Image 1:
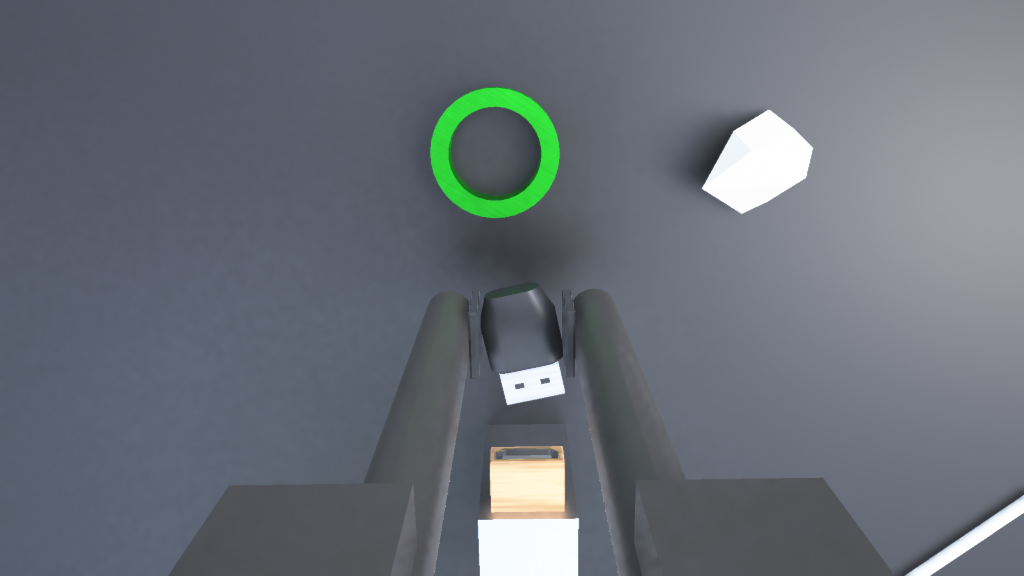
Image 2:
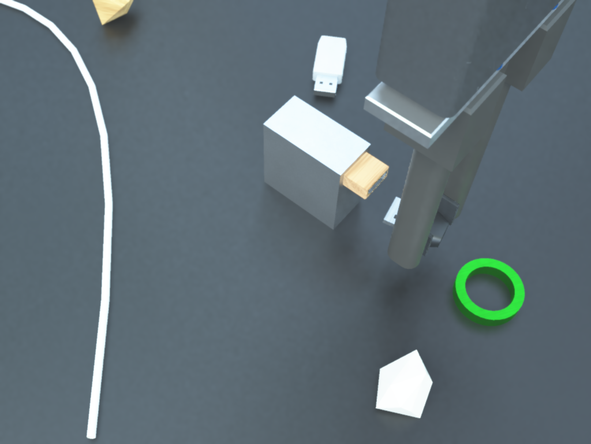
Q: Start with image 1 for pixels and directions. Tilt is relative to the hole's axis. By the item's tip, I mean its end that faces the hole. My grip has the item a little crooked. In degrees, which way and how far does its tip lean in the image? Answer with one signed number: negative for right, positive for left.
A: -12°
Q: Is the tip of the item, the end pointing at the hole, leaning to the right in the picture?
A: Yes
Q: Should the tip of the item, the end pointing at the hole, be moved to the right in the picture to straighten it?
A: No
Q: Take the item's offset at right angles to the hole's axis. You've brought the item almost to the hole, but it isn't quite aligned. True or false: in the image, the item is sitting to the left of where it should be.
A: False
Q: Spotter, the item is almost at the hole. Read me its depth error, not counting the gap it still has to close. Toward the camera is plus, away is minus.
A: -10.0 mm
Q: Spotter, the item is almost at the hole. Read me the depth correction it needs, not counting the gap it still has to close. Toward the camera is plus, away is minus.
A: +10.0 mm
